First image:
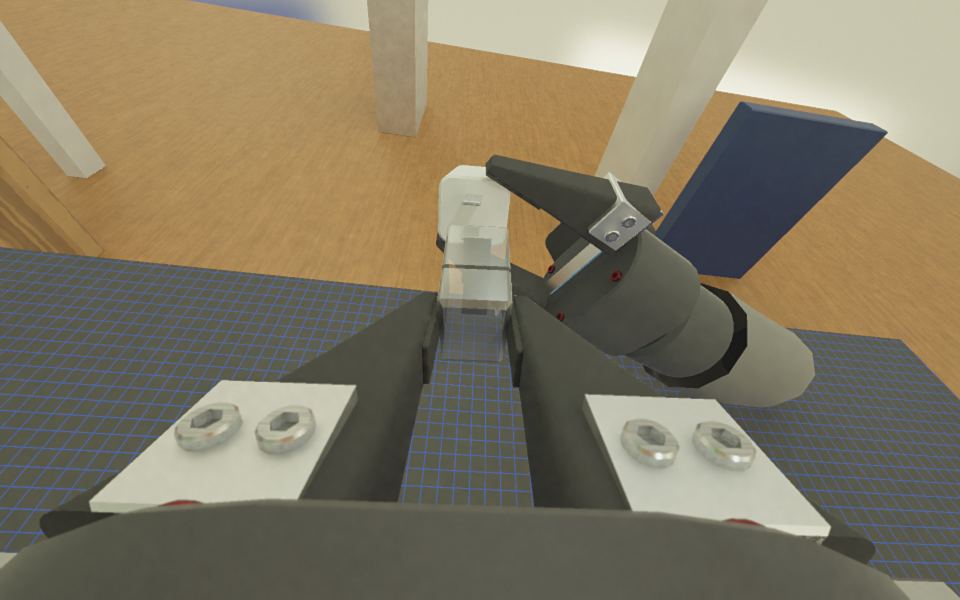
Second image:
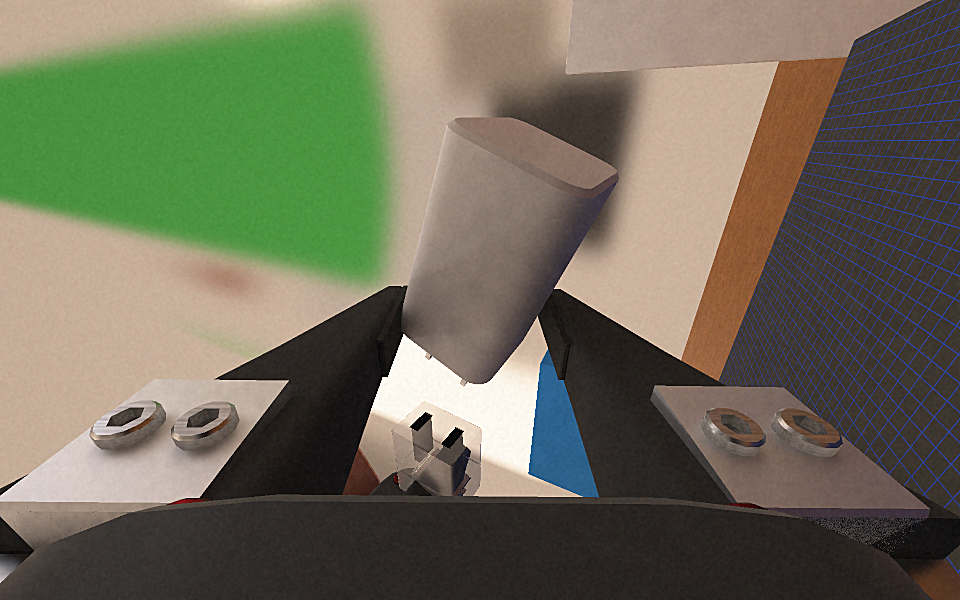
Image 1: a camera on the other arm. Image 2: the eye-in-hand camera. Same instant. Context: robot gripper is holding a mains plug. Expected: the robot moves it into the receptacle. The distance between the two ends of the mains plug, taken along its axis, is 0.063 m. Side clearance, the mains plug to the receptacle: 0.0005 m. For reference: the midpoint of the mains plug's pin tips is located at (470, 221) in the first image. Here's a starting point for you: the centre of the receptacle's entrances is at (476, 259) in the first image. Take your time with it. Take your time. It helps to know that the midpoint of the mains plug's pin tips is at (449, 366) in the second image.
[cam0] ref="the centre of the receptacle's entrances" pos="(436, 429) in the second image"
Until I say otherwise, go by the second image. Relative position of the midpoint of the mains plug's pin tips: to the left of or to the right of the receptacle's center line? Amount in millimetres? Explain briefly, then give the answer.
Tip at (449, 366), receptacle at (436, 429)
Gap along the axis ≈ 24.8 mm
Pushed straight in, it lands at (451, 428)
Its miss has a component of 14.9 px to the right
Scale that way ≈ 3.12 px/mm
Offset = 14.9 / 3.12 = 4.8 mm
Answer: right, 4.8 mm
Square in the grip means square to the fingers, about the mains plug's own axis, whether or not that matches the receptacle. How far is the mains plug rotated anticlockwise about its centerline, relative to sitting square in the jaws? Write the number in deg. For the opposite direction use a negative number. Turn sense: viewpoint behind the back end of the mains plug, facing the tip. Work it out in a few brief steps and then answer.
Across its tip, its midline runs from (431, 352) to (469, 380)
Square in the fingers, that would run from (426, 361) to (473, 371)
So it's rolled about 32° clockwise
Answer: -32
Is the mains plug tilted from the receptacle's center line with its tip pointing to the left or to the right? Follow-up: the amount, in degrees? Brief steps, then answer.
Tip at (449, 366)
50 mm back along its center line: (514, 214)
If it were straight, that would be at (444, 186)
The difference has a component of 62.2 px to the right
At about 4.66 px/mm, that's 62.2 / 4.66 = 13.3 mm
Its back end leans asin(13.3 / 50) = 15° that way, so its tip points to the left
Answer: left, 15 degrees
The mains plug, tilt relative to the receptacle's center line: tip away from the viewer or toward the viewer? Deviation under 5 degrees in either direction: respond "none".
away
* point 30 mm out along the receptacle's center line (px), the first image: (479, 204)
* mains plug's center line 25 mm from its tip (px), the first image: (474, 208)
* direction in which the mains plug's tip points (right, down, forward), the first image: [-0.05, 0.44, -0.90]
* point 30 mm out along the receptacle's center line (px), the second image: (432, 351)
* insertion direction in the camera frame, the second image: [-0.02, 0.90, 0.44]
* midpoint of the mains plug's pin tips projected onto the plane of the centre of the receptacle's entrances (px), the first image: (467, 268)
